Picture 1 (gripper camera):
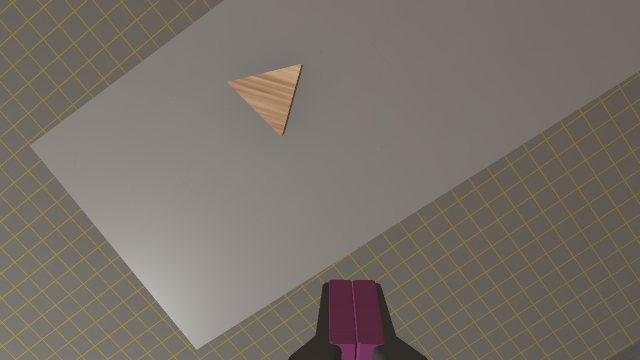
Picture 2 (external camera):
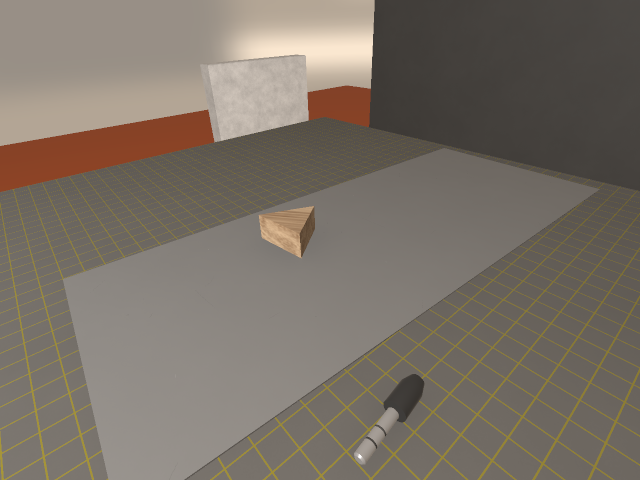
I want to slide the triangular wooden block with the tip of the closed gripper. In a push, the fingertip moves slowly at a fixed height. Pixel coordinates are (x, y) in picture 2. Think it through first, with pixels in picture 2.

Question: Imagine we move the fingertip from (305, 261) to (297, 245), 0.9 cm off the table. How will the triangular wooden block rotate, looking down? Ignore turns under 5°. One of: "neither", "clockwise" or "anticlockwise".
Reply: Center of mass: (291, 229)
The line of the push goes through the center of mass.
That leaves almost no lever to turn it.
Answer: neither
